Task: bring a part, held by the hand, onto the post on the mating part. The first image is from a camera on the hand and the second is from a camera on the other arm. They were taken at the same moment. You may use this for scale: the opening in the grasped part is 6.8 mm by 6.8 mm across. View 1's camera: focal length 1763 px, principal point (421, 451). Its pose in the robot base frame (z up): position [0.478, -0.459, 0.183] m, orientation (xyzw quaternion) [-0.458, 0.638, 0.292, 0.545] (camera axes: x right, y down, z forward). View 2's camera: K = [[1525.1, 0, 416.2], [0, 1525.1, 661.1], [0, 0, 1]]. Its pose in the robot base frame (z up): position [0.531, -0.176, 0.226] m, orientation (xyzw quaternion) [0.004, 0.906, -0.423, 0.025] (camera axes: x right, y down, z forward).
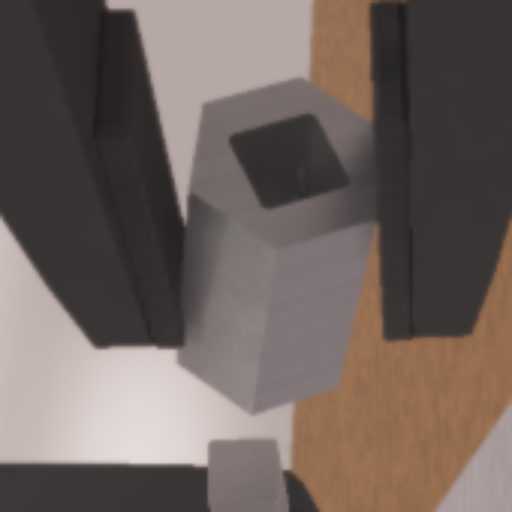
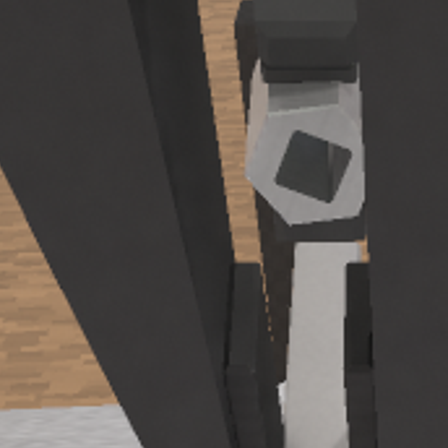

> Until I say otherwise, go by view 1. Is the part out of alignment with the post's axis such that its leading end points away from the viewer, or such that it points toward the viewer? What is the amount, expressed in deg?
0°
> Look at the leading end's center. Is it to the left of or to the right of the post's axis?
right
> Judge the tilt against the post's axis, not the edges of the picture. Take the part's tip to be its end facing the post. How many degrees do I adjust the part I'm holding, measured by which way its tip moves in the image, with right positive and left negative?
9°
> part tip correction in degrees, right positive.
9
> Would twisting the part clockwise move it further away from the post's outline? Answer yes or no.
No
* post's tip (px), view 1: (242, 470)
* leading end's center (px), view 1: (262, 337)
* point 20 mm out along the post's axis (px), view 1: (219, 366)
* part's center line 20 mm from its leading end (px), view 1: (284, 192)
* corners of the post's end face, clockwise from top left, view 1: (208, 440), (277, 437), (277, 500), (207, 503)
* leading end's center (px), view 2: (313, 167)
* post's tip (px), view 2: (329, 268)
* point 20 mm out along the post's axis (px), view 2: (335, 139)
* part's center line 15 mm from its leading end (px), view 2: (314, 101)
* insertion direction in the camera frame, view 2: [0.00, 0.82, -0.57]
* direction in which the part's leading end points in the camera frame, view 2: [0.04, 0.72, -0.69]
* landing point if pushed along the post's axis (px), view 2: (305, 295)
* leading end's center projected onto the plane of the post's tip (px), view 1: (281, 443)
